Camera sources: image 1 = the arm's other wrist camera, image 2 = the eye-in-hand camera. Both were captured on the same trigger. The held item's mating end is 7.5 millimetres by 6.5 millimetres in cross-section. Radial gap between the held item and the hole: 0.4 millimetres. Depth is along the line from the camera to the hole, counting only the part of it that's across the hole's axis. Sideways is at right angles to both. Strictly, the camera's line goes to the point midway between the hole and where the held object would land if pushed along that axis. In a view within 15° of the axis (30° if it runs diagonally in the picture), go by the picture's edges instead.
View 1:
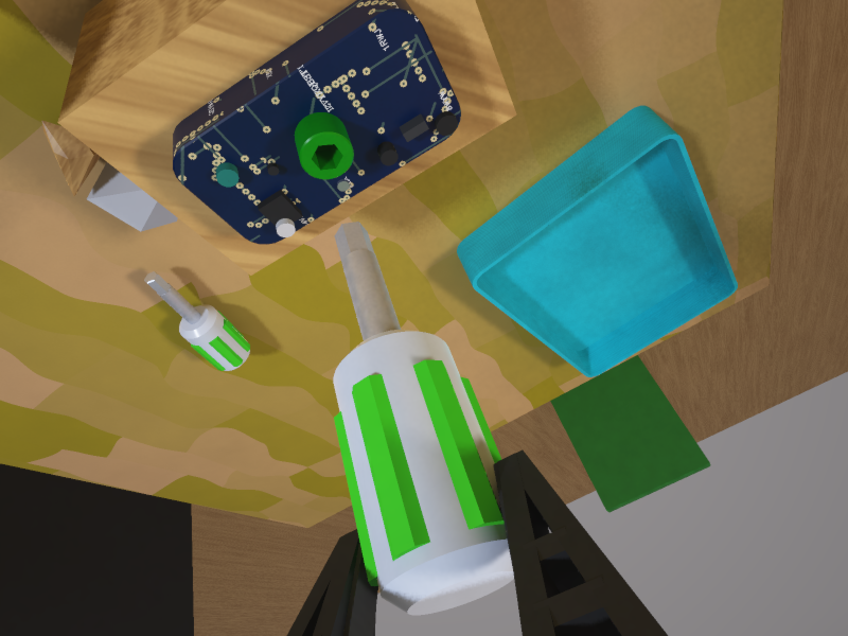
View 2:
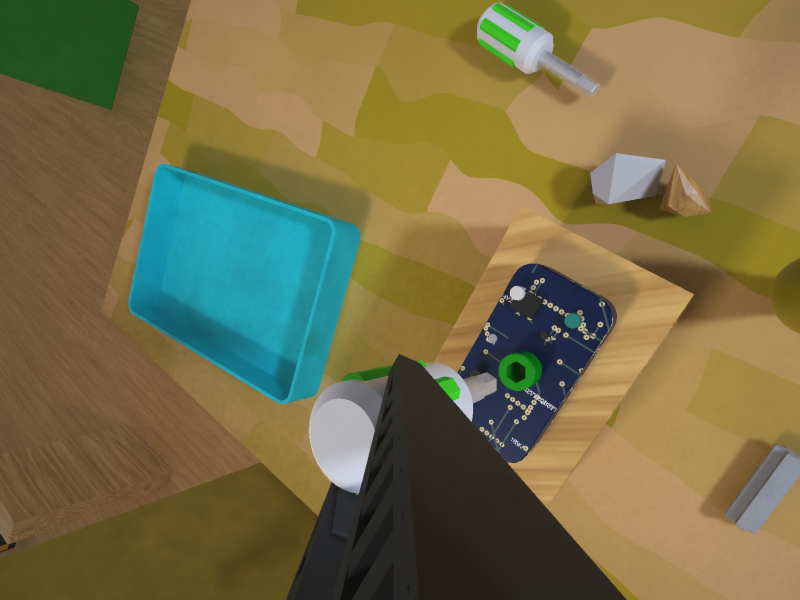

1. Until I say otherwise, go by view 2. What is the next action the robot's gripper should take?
It's lined up and straight, so slide it straight in.

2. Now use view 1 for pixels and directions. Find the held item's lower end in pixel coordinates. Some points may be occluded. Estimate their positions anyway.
[350, 232]

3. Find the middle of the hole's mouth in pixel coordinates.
[327, 157]

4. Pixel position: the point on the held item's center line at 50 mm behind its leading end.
[409, 423]

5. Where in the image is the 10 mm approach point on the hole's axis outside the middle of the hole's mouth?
[334, 179]

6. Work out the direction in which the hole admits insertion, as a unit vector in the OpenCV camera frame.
[-0.28, -0.75, 0.60]

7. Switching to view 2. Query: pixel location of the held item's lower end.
[487, 383]

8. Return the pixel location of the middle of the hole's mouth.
[516, 372]

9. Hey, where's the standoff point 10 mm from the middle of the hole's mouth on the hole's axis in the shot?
[507, 375]

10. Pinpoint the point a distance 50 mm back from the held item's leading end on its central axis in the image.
[412, 413]

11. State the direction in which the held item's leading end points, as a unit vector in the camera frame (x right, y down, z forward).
[0.51, 0.00, 0.86]

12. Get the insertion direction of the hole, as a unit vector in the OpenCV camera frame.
[0.51, 0.00, 0.86]

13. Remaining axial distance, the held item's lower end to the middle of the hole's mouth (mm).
30 mm

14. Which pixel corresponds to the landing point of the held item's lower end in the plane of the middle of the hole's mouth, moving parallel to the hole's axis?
[516, 372]

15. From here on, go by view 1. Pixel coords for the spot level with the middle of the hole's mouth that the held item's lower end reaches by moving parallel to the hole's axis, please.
[327, 157]
